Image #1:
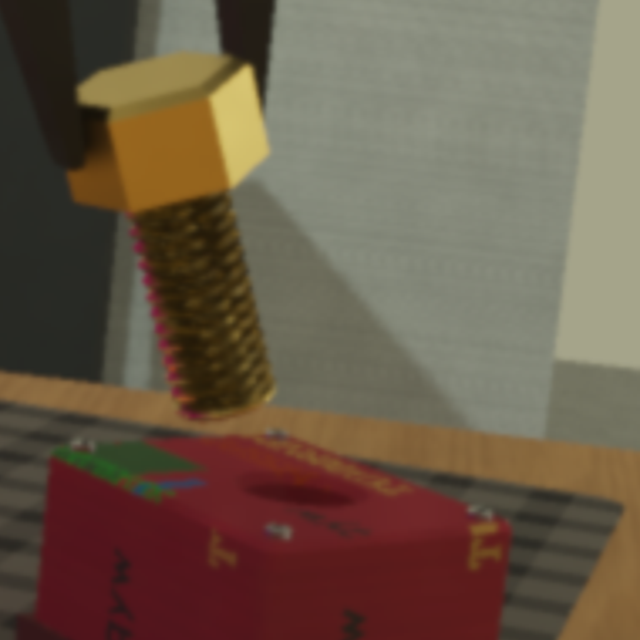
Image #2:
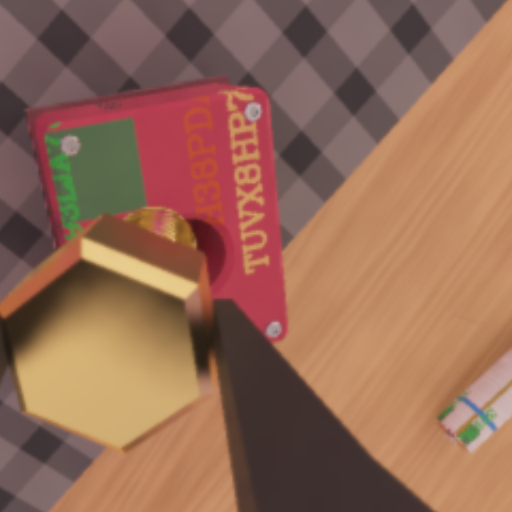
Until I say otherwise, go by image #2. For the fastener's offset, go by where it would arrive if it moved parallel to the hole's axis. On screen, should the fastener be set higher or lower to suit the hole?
lower

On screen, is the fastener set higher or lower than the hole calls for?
higher

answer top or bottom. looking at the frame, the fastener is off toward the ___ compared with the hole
top

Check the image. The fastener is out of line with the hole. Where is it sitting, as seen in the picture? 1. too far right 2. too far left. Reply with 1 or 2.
2

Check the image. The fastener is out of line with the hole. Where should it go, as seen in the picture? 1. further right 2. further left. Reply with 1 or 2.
1

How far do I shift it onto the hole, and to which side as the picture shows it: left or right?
13 mm to the right

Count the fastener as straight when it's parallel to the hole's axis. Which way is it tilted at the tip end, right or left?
right

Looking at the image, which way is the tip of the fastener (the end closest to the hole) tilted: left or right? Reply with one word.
right
